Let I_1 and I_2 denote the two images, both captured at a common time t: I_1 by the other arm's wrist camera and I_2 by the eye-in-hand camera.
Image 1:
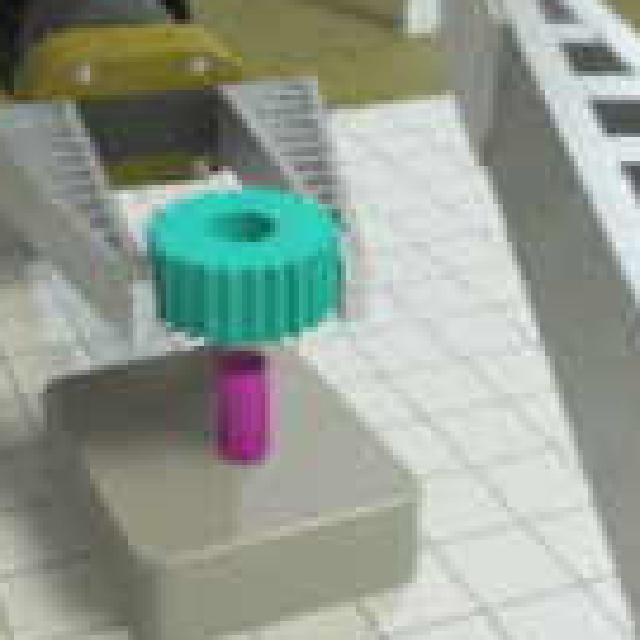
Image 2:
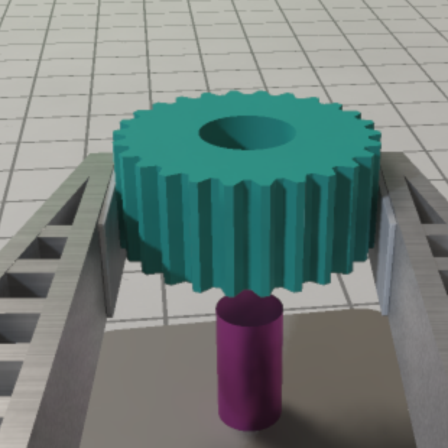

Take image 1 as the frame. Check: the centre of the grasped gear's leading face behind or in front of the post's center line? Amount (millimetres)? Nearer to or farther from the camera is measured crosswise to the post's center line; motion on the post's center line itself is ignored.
1 mm behind

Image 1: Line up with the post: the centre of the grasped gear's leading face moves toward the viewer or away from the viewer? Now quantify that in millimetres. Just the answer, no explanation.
1 mm toward

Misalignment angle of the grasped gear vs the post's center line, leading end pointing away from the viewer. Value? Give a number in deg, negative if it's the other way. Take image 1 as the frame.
2

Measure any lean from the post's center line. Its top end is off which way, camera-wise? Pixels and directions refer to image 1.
Toward the camera.
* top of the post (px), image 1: (242, 361)
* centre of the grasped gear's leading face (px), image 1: (242, 298)
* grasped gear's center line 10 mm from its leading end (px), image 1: (242, 258)
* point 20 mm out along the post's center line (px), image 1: (241, 281)
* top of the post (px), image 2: (249, 307)
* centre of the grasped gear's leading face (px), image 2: (247, 232)
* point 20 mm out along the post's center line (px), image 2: (249, 205)
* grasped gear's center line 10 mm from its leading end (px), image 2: (247, 177)
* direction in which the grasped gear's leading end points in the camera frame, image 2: [-0.01, 0.89, 0.46]
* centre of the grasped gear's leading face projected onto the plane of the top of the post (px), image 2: (248, 310)
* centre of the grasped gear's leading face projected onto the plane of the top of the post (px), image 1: (243, 360)

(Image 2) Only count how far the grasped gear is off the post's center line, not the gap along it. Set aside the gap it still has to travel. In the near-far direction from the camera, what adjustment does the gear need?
Move it farther from the camera.
